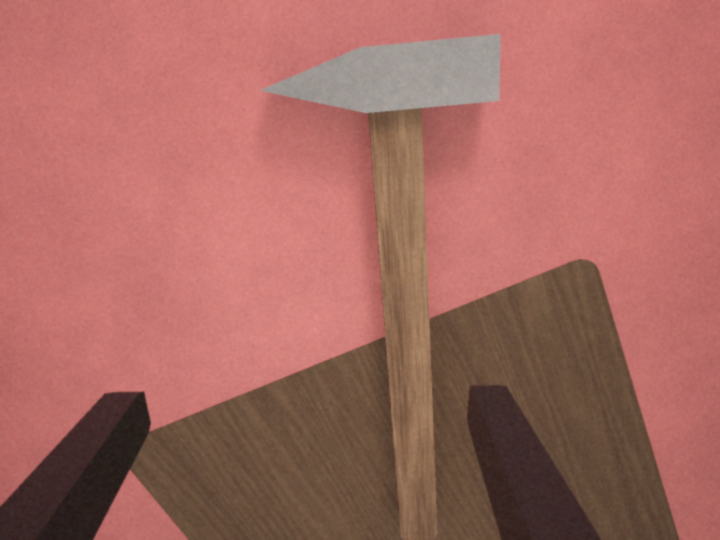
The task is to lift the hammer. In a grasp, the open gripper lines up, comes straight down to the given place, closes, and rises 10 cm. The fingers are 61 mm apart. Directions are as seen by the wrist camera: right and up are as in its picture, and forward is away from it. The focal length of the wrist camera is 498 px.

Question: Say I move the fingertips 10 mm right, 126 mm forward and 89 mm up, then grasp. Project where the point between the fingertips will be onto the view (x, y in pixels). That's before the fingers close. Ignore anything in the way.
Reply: (360, 126)

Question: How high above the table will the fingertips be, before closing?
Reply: 10 mm

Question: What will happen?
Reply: It's held firmly, and lifts cleanly.

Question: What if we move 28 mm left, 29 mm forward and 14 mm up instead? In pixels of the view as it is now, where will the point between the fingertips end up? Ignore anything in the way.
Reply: (208, 316)

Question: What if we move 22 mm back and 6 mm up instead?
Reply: (292, 400)

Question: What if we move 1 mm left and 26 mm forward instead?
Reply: (316, 375)
